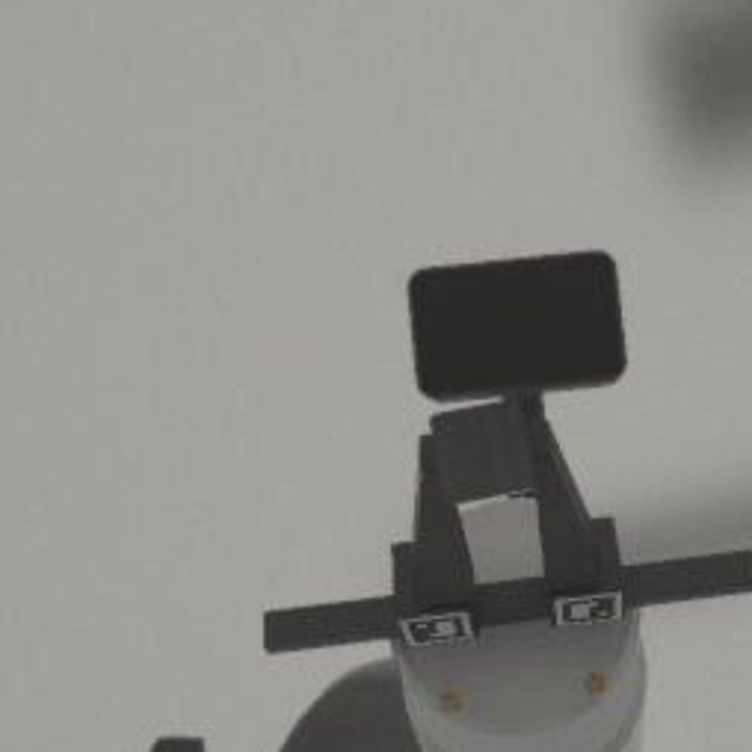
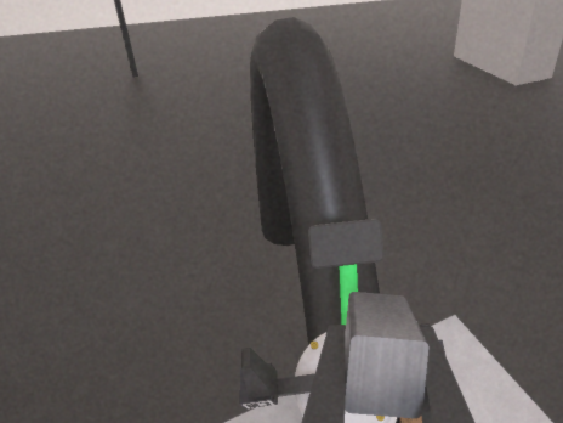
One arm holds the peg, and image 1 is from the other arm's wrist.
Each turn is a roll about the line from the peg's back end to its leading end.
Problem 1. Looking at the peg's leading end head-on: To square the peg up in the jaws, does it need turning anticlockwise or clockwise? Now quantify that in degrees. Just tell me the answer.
4 degrees clockwise
